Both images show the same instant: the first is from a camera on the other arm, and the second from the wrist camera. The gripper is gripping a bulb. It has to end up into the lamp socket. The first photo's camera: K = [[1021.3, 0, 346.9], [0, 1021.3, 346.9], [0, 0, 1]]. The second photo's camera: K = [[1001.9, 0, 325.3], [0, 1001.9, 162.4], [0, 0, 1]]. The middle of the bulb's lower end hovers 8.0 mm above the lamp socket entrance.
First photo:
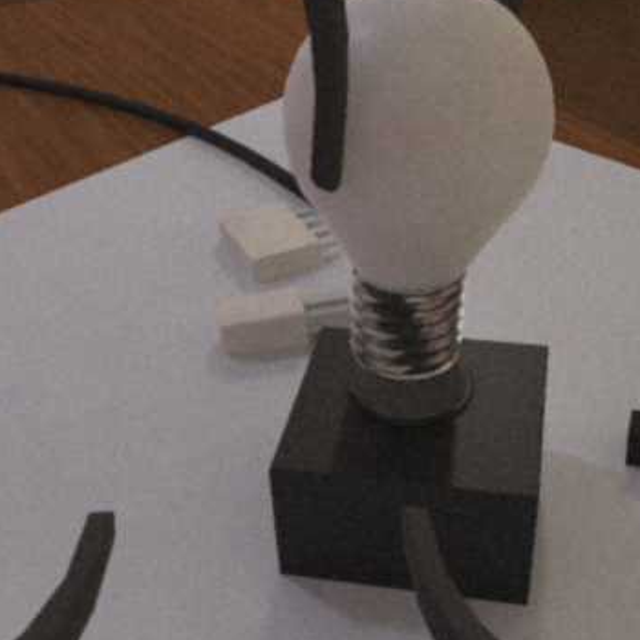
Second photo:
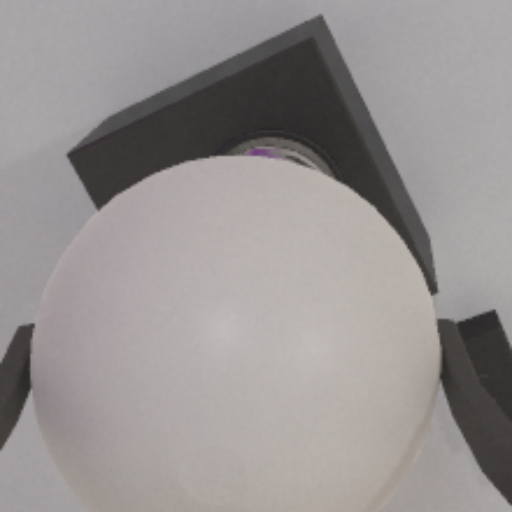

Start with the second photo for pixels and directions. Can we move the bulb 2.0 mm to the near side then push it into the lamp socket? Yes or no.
No. That move goes the wrong way. Move the bulb 2.0 mm to the far side. Then slide it straight in.
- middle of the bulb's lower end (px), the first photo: (404, 351)
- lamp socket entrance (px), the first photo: (410, 382)
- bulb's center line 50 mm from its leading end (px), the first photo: (414, 157)
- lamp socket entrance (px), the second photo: (272, 203)
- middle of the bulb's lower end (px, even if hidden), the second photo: (271, 207)
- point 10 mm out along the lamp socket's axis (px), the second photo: (267, 220)
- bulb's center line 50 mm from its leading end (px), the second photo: (245, 328)
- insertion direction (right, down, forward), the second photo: [0.04, -0.27, 0.96]
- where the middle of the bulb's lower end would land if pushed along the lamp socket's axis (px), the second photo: (275, 194)
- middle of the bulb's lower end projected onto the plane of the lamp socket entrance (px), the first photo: (405, 378)
